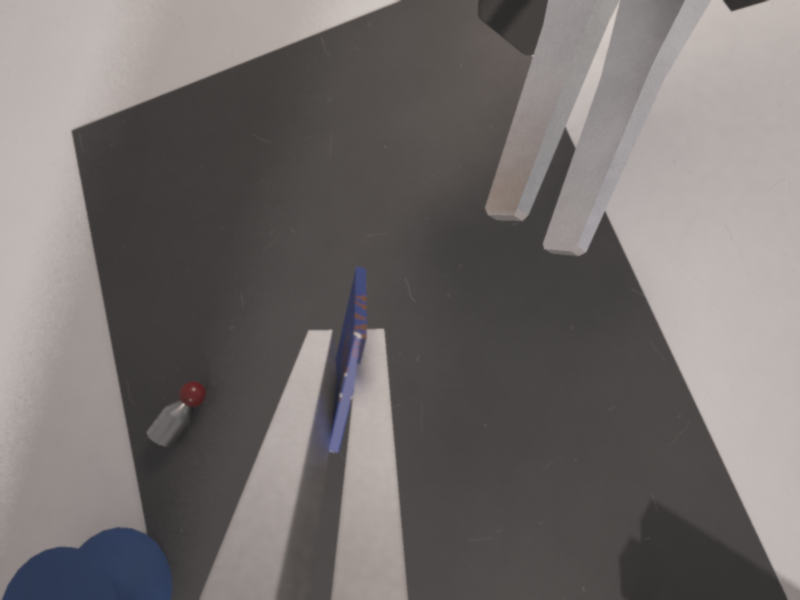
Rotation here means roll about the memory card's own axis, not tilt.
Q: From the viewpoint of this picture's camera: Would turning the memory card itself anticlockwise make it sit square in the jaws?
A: Yes
